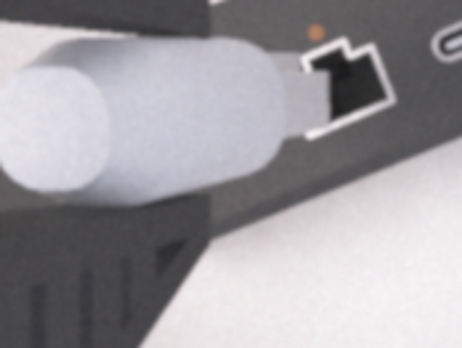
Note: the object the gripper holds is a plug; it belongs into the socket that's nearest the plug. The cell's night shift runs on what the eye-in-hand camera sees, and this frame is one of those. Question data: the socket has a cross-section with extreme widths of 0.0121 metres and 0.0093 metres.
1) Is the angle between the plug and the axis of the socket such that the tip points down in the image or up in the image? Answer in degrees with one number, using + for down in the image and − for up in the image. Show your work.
Tip at (281, 99)
30 mm back along its center line: (139, 117)
If it were straight, that would be at (133, 104)
The difference has a component of 13.3 px down in the image
At about 11.43 px/mm, that's 13.3 / 11.43 = 1.2 mm
Its rear end leans asin(1.2 / 30) = 2° that way, so its tip points up in the image
Answer: -2
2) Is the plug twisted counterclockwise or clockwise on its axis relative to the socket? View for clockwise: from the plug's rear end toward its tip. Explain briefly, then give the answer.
Across its tip, its midline runs from (280, 62) to (282, 137)
Matched to the socket, that would run from (267, 65) to (296, 134)
So it's rolled about 22° clockwise
Answer: Clockwise
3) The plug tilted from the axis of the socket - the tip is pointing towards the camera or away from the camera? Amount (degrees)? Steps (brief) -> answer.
Tip at (281, 99)
30 mm back along its center line: (139, 117)
If it were straight, that would be at (133, 104)
The difference has a component of 5.4 px towards the camera
At about 10.54 px/mm, that's 5.4 / 10.54 = 0.5 mm
Its rear end leans asin(0.5 / 30) = 1° that way, so its tip points away from the camera
Answer: 1 deg away
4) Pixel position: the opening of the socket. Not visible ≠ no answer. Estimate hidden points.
(340, 91)
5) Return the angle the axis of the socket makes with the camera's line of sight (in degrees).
21
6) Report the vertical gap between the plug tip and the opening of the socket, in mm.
17.8
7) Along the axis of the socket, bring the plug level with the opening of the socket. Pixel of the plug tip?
(338, 98)
